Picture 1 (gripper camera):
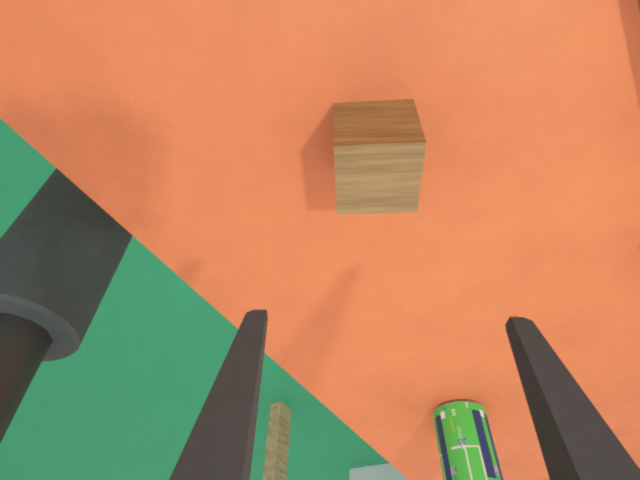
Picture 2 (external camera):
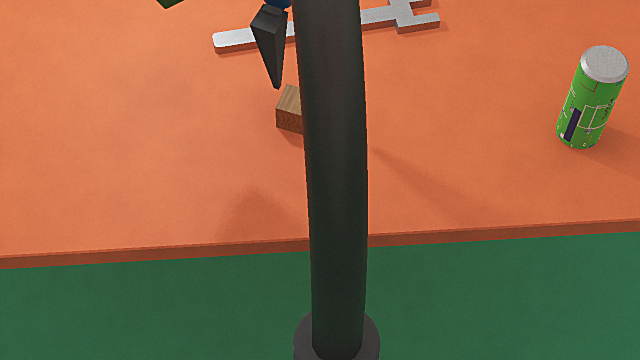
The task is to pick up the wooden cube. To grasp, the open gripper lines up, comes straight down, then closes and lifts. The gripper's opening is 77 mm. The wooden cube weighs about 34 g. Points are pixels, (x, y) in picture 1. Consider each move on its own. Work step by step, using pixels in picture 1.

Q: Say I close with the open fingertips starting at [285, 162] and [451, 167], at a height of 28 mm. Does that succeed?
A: Way in: clear.
The fingers overlap it by 11 mm from their tips.
Width at the pads: 38 mm
Once gripped, the pads press on it about 5° from head-on.
Weight: about 34 g
Center of mass: [375, 157], 1 mm horizontally from the middle of where it's gripped
The pads can hold that.
Answer: Yes

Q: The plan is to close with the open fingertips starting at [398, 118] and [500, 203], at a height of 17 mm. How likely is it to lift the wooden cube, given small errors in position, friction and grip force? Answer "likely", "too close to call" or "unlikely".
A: Way in: a finger hits the wooden cube at [405, 142].
Answer: unlikely

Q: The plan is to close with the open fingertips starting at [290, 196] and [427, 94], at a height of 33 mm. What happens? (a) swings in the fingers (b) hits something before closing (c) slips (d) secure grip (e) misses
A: Way in: clear.
The fingers overlap it by 6 mm from their tips.
They meet a corner or a slope.
That's too steep for friction to hold.
Answer: c

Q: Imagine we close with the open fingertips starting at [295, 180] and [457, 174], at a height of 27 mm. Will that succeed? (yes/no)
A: Way in: clear.
The fingers overlap it by 12 mm from their tips.
Width at the pads: 37 mm
Once gripped, the pads press on it head-on.
Weight: about 34 g
Center of mass: [375, 157], 7 mm horizontally from the middle of where it's gripped
The pads can hold that.
Answer: yes

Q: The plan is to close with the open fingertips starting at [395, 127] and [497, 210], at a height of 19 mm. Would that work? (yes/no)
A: Way in: a finger hits the wooden cube at [389, 149].
Answer: no

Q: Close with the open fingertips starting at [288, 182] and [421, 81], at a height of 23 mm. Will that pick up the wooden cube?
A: Way in: clear.
The fingers overlap it by 15 mm from their tips.
They meet a corner or a slope.
That's too steep for friction to hold.
Answer: No.
